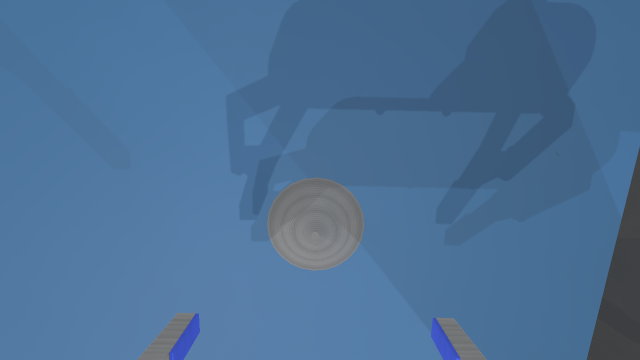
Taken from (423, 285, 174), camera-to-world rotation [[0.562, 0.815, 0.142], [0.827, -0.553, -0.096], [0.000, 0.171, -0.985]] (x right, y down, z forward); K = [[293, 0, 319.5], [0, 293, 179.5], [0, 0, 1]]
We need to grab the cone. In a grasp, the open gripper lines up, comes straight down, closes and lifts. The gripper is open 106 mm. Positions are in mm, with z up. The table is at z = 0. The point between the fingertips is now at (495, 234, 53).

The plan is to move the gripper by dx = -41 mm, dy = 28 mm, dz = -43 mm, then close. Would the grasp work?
No.

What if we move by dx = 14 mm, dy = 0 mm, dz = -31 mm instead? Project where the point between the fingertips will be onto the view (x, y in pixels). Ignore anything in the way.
(330, 307)

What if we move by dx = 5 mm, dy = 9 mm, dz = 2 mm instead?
(338, 324)

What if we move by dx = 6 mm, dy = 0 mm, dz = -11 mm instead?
(322, 318)

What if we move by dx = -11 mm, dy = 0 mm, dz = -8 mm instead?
(303, 297)

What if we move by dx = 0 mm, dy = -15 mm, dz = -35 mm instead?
(295, 298)

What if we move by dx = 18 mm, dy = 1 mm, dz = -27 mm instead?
(336, 314)
